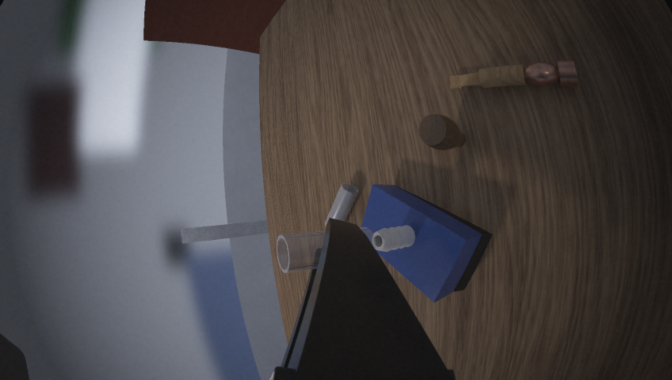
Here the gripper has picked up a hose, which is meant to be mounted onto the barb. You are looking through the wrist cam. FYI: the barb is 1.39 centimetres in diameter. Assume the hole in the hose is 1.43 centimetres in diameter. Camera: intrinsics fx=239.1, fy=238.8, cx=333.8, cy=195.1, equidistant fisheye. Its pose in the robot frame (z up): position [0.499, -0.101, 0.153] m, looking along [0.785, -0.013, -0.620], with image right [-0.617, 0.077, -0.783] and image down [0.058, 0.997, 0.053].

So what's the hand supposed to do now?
Shift the hose 1.7 mm farther from the camera. Then slide it straight on.

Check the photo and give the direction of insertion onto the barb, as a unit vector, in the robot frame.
[-0.11, 0.05, -0.99]

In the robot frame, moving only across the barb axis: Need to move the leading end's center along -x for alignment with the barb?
no

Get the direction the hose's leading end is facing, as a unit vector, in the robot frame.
[-0.11, 0.05, -0.99]
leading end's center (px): (365, 242)
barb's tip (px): (378, 241)
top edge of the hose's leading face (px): (363, 227)
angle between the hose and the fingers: 63.6°
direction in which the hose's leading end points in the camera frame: [0.85, -0.01, 0.53]
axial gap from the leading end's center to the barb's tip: 10.3 mm
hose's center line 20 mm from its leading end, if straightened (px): (334, 247)
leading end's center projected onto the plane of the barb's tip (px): (380, 240)
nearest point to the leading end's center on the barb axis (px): (364, 243)
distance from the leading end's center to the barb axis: 1.7 mm
